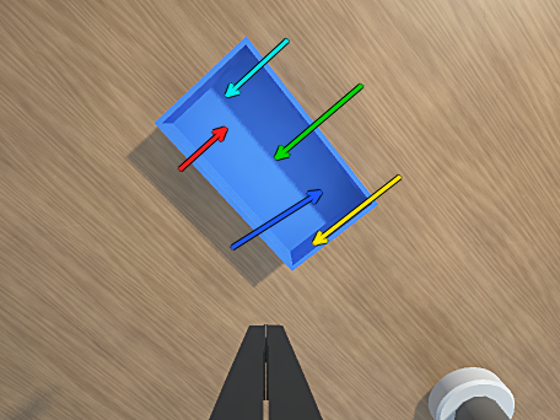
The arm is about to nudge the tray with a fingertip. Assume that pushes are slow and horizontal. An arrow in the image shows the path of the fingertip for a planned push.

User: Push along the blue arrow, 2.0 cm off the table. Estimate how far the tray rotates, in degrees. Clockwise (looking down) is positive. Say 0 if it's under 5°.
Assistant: -35
